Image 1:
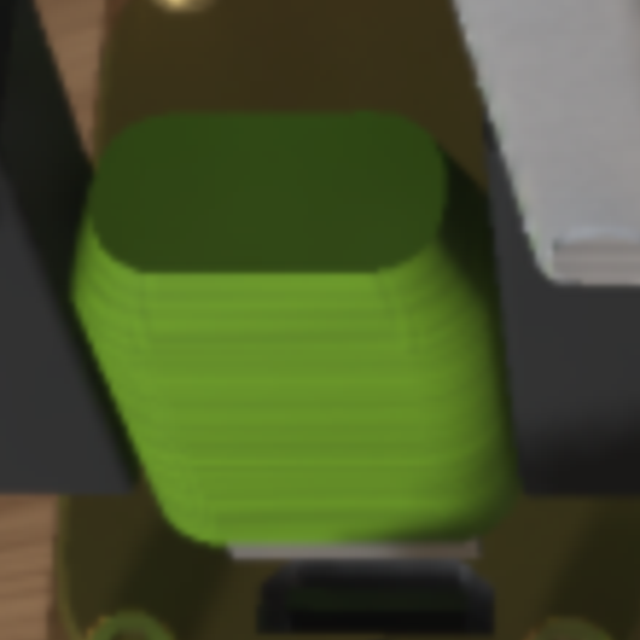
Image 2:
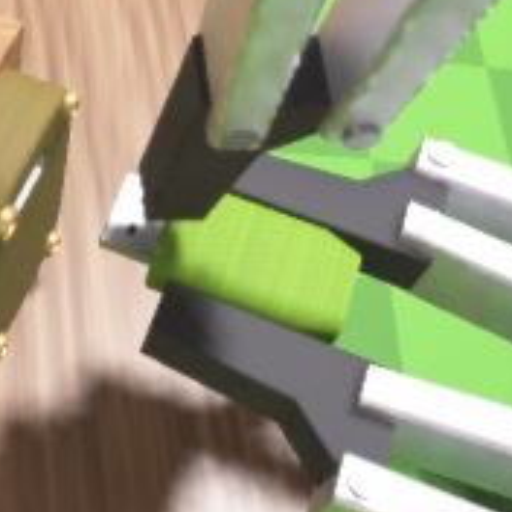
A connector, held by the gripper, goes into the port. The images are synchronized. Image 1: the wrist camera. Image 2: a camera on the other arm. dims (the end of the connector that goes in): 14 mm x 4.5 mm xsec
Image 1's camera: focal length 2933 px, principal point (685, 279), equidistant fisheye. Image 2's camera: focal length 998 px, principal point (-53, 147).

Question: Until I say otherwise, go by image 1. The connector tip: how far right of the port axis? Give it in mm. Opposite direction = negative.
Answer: 0

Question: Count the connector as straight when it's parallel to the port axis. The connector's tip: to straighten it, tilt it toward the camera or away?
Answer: Away, by 2.1°.

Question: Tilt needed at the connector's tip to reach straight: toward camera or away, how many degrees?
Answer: Away, 2.1°

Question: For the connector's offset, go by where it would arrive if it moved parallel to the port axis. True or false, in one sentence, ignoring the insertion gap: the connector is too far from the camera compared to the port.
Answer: False, it is not too far from the camera.

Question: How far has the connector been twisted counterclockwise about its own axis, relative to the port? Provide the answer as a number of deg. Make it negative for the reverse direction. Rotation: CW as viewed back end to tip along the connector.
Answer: 0.1
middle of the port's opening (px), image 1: (375, 596)
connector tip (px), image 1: (357, 522)
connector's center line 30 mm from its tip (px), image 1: (291, 284)
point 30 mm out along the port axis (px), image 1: (338, 408)
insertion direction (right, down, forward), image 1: [-0.03, 0.43, 0.90]
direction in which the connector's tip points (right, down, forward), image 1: [0.00, 0.45, 0.89]
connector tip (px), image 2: (111, 211)
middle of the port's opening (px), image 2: (30, 182)
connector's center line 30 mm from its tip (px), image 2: (287, 278)
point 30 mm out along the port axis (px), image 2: (197, 248)
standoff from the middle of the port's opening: 15 mm
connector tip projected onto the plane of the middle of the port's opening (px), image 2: (31, 179)
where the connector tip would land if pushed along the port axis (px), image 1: (374, 607)

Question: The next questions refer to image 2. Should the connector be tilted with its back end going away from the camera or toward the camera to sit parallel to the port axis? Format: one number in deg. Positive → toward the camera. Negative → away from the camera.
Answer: 2.5

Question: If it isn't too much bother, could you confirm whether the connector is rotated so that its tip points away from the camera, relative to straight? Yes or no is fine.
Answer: No

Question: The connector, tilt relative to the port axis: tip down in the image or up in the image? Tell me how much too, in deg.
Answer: down, 0.8°
